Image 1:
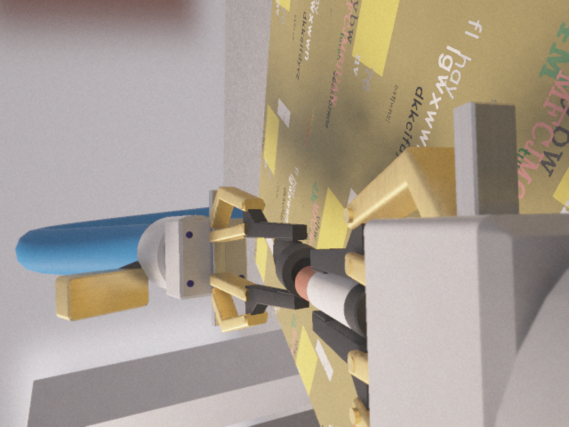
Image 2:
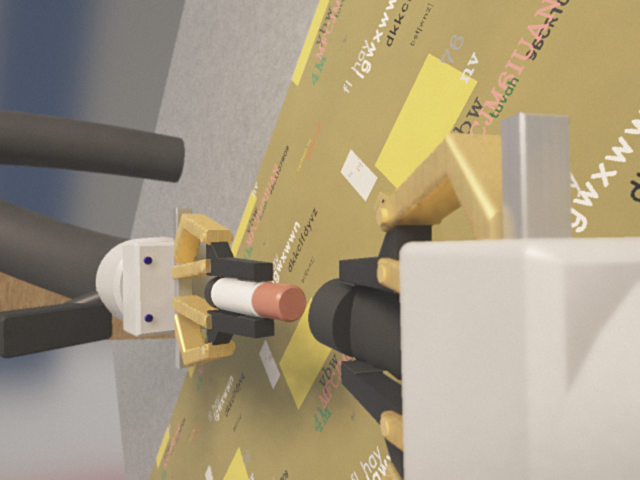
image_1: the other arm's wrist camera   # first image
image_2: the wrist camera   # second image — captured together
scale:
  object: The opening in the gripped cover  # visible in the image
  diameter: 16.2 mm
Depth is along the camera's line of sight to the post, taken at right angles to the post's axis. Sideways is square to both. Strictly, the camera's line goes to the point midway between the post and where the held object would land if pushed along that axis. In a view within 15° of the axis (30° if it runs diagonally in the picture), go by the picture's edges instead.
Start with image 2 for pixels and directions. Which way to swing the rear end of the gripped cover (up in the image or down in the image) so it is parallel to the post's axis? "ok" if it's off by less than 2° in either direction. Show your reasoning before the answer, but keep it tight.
Leading end at (335, 311)
30 mm back along its center line: (391, 332)
If it were straight, that would be at (392, 320)
The difference has a component of 11.7 px down in the image
At about 3.06 px/mm, that's 11.7 / 3.06 = 3.8 mm
Its rear end leans asin(3.8 / 30) = 7° that way, so its leading end points up in the image
=> Up
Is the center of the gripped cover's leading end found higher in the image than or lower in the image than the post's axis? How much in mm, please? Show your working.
Leading end at (335, 311), post at (292, 303)
Gap along the axis ≈ 22.8 mm
Pushed straight on, it lands at (302, 306)
Its miss has a component of 1.1 px down in the image
Scale that way ≈ 2.43 px/mm
Offset = 1.1 / 2.43 = 0.5 mm
=> Lower, 0.5 mm
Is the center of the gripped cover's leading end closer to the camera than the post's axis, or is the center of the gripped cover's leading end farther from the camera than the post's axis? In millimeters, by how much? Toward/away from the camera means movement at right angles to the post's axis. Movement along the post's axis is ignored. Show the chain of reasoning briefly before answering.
Image 2: leading end at (335, 311), post at (292, 303)
Image 1: leading end at (306, 273), post at (310, 282)
Let g be the gap along the axis, d the offset away from image 2's camera, and s the offset downward in image 2
s ≈ 0.5 mm
In image 2 it looks 16.8 mm out along the axis: 0.55 g + 0.83 d = 16.8
In image 1 it looks 3.8 mm out along the axis: 0.32 g - 0.74 d + 0.59 s = 3.8
Solving: g = 22.8 mm, d = 5.1 mm
=> Farther, 5.1 mm
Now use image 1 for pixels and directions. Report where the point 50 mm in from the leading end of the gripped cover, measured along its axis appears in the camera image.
(283, 254)
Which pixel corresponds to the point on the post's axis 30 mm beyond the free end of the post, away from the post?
(294, 275)
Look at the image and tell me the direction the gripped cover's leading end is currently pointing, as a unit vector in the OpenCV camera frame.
[0.24, 0.10, -0.97]
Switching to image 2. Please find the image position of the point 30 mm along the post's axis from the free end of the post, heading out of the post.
(337, 310)
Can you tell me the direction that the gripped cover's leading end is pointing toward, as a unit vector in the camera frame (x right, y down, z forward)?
[-0.59, -0.11, 0.80]
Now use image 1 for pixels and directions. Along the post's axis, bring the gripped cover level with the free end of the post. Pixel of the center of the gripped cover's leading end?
(320, 278)
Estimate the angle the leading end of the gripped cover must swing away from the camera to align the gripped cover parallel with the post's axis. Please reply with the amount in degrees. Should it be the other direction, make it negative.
-3
